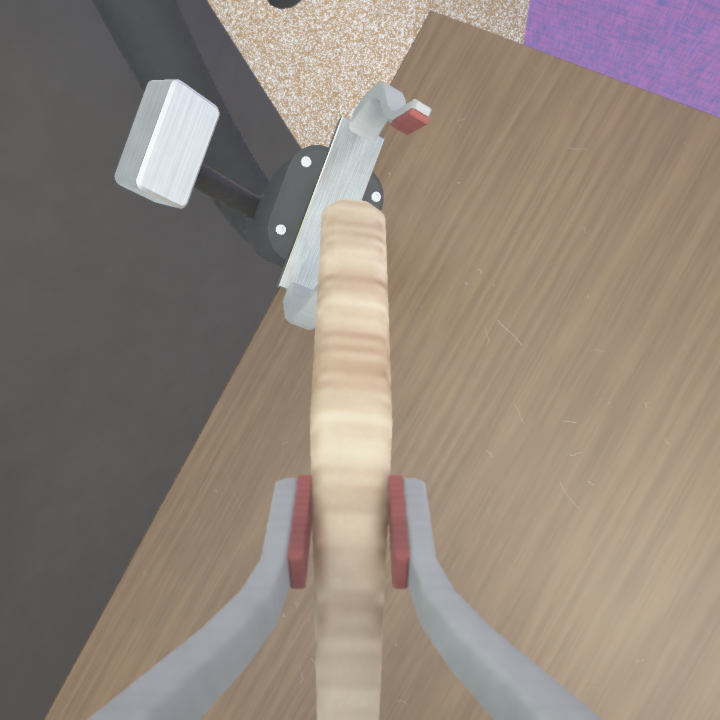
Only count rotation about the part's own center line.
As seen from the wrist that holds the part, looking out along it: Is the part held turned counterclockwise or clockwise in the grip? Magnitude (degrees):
10 degrees clockwise

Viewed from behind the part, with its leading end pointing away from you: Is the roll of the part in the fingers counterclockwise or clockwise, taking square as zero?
Clockwise
